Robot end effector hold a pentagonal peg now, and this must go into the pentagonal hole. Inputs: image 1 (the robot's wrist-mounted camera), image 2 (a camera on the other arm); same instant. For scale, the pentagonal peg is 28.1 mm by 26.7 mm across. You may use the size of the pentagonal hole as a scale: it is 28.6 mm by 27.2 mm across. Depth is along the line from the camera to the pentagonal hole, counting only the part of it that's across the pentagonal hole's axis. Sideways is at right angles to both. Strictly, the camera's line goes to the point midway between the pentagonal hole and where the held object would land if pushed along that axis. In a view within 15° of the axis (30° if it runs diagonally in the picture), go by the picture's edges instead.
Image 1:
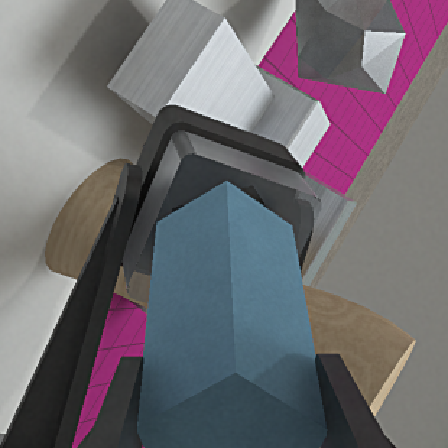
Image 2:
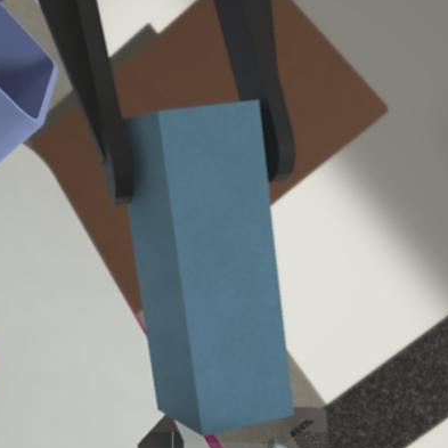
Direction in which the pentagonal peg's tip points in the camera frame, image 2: [0.12, 0.98, 0.17]
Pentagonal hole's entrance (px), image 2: [240, 425]
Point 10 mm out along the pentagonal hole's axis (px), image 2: [240, 373]
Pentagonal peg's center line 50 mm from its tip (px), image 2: [198, 148]
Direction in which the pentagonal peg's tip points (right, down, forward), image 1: [-0.02, -0.37, 0.93]
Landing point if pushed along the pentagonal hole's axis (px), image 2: [231, 422]
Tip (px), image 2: [231, 402]
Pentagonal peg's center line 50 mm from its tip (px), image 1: [230, 418]
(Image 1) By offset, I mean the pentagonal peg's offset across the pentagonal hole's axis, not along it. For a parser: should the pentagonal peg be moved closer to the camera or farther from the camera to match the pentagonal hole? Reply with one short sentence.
It should be moved farther from the camera.
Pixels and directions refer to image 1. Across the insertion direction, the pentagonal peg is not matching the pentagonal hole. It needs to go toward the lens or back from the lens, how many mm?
Back from the lens, 3.1 mm.
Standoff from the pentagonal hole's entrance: 3.9 mm
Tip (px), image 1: [223, 243]
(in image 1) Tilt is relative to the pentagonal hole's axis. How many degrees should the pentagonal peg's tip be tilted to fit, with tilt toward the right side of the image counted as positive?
-12°
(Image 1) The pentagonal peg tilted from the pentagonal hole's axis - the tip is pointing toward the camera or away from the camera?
Toward
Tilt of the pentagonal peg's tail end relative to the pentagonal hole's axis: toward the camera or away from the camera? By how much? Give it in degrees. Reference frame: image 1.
Away, 4 degrees
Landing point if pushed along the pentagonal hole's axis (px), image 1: [220, 235]
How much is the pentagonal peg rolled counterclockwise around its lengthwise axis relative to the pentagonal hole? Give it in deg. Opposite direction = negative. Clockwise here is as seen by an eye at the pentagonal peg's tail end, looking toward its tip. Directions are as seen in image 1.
22
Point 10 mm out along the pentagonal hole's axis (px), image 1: [234, 268]
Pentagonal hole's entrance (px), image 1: [225, 247]
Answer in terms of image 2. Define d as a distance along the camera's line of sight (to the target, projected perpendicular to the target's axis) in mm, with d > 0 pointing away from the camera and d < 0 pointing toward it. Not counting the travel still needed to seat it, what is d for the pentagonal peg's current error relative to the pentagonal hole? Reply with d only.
2.5
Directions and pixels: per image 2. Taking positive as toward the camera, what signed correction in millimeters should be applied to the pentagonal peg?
+2.5 mm
